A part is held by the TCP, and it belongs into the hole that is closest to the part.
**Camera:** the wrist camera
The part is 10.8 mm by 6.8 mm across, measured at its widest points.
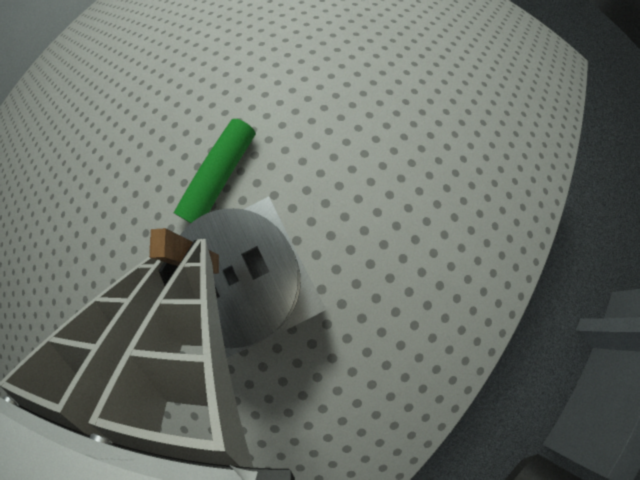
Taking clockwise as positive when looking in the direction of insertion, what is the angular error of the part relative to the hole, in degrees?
24°
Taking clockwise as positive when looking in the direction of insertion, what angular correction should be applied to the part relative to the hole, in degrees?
-24°
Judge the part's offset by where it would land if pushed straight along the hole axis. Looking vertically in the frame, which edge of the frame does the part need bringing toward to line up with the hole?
The bottom edge
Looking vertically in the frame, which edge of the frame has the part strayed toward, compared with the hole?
The top edge
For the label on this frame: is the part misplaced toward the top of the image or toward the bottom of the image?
Top
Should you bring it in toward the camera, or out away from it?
In toward the camera
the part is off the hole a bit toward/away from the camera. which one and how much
away, 2.8 mm
